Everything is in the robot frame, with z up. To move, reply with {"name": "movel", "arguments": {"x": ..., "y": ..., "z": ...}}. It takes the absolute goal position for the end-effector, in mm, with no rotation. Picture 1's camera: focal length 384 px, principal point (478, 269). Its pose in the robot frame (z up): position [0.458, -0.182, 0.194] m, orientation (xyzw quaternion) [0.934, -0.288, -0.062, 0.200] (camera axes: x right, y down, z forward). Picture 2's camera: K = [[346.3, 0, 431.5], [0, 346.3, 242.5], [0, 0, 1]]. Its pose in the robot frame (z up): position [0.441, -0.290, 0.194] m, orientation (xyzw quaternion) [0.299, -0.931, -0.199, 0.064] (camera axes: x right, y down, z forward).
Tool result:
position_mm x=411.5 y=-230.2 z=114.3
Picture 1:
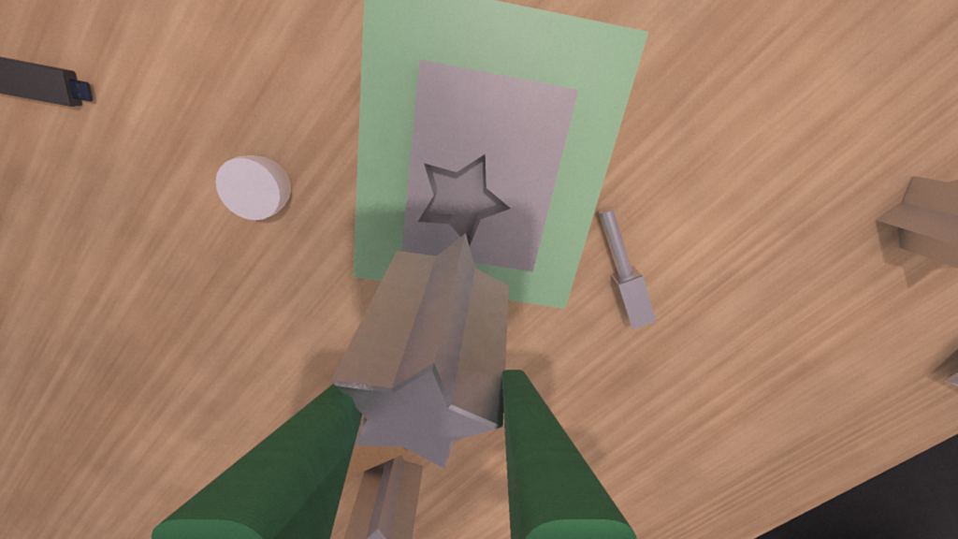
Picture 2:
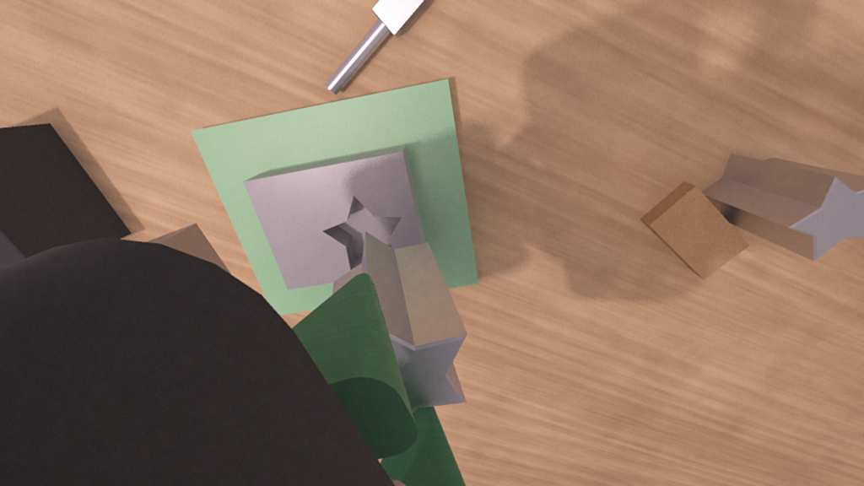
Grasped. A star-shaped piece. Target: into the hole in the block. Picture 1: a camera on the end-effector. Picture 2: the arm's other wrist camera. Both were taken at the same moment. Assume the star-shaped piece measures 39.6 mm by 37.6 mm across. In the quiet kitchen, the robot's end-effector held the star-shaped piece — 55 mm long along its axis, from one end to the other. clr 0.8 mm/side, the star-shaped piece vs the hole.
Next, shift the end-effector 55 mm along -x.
{"name": "movel", "arguments": {"x": 356.5, "y": -230.2, "z": 114.3}}
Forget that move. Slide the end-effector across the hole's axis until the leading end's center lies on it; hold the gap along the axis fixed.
{"name": "movel", "arguments": {"x": 423.4, "y": -217.4, "z": 114.3}}
